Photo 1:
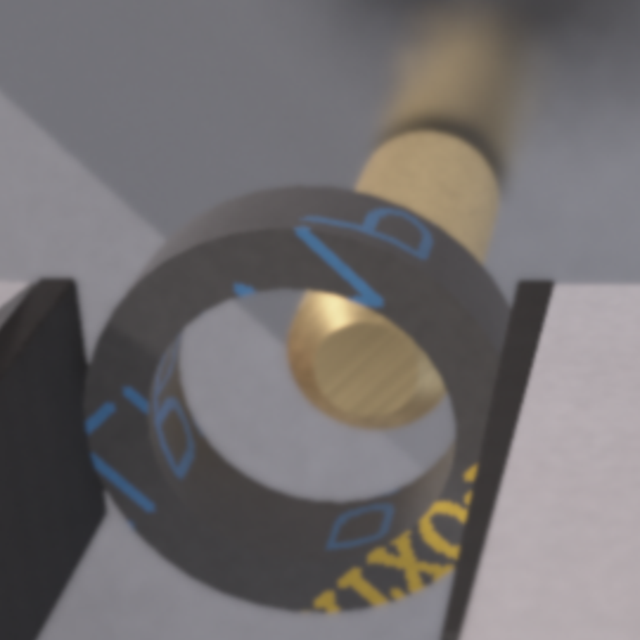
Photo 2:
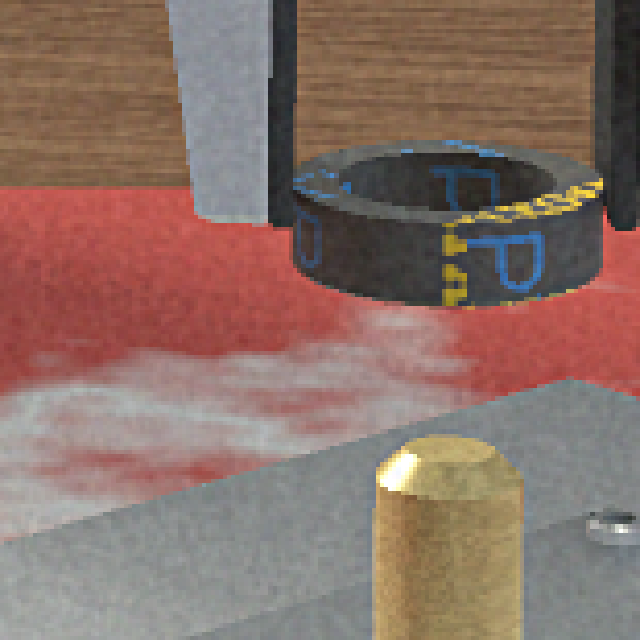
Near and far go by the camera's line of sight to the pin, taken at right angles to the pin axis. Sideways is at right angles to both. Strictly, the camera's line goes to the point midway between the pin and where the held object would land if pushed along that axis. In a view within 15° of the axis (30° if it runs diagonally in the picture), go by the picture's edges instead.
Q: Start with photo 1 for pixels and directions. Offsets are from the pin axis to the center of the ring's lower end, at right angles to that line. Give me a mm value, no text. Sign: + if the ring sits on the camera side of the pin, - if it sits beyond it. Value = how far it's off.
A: 5

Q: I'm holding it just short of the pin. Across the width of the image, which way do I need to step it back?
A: To the right.

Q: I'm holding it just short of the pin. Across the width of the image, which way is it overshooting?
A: To the left.
